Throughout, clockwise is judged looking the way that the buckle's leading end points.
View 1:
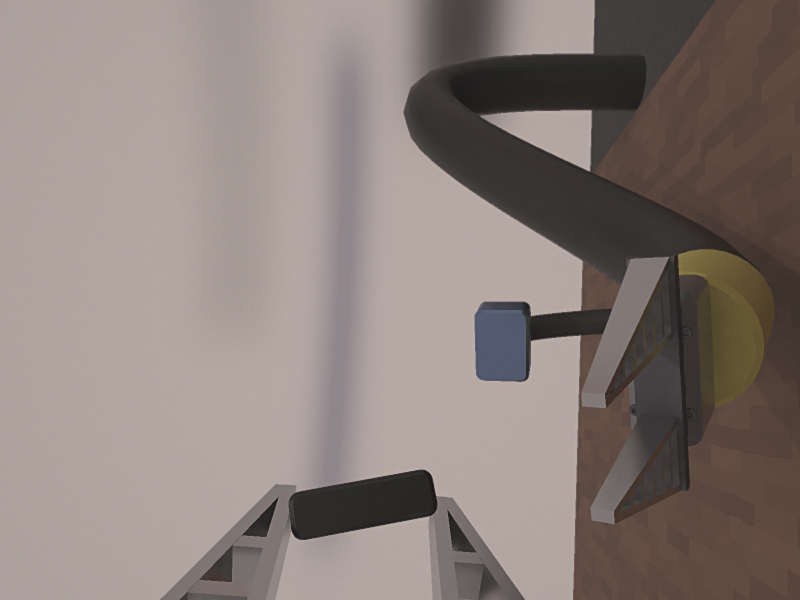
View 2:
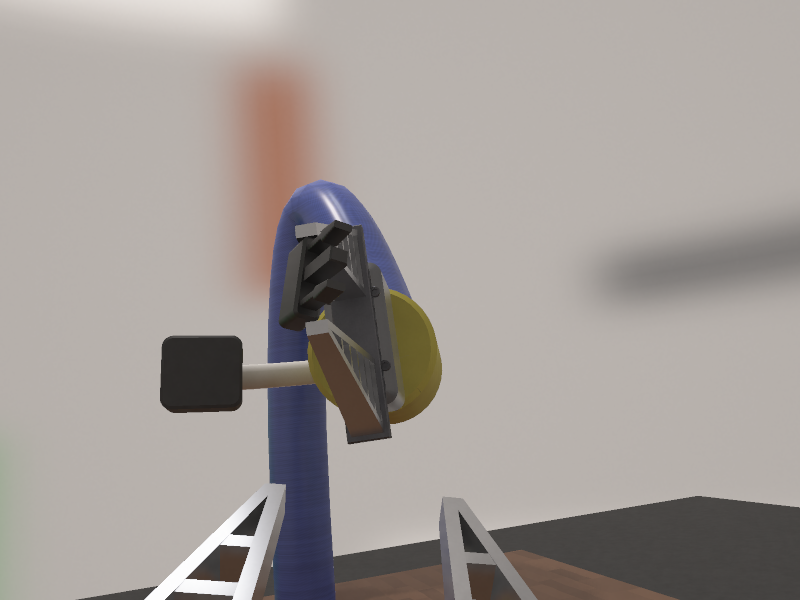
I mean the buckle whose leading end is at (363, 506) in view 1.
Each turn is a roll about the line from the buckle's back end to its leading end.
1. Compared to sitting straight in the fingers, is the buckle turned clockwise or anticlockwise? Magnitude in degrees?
Anticlockwise, 14.3°
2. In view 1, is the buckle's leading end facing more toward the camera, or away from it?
Away
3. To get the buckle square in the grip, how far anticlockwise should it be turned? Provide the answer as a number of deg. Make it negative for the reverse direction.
-14.3
